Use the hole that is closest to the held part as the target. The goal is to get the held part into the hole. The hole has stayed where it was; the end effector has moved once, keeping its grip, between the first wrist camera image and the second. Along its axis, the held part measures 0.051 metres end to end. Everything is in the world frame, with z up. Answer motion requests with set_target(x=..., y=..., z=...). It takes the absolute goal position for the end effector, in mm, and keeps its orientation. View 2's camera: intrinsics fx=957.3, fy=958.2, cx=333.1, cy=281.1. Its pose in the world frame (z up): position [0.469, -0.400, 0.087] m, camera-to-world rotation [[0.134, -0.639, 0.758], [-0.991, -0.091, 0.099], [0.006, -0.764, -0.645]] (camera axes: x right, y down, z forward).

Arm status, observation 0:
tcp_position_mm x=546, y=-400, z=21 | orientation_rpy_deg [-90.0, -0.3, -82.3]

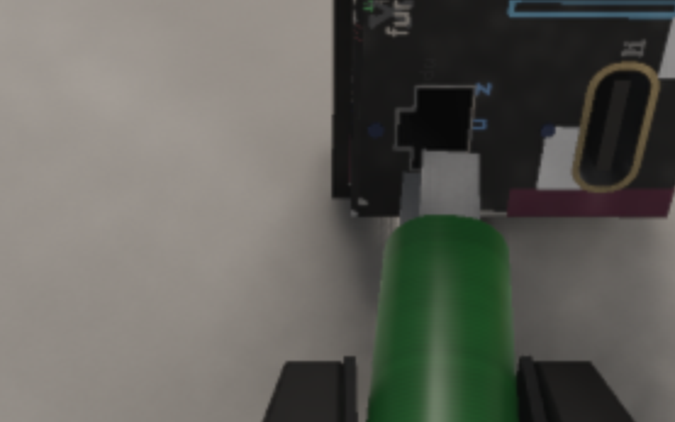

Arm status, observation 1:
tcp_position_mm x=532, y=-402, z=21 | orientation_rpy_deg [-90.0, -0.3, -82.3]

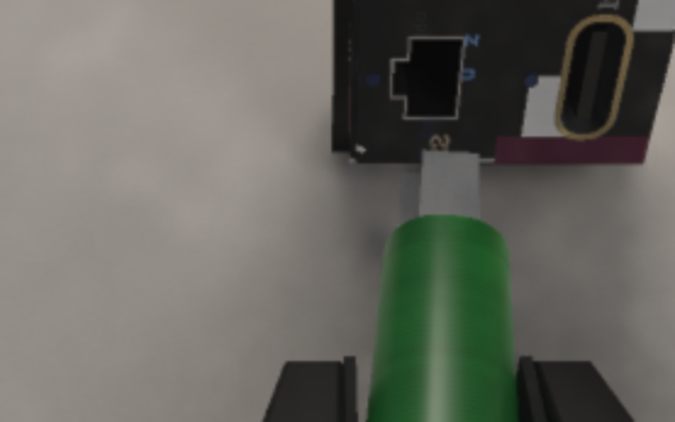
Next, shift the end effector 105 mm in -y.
set_target(x=532, y=-507, z=21)
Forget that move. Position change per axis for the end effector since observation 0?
x=-14, y=-2, z=0
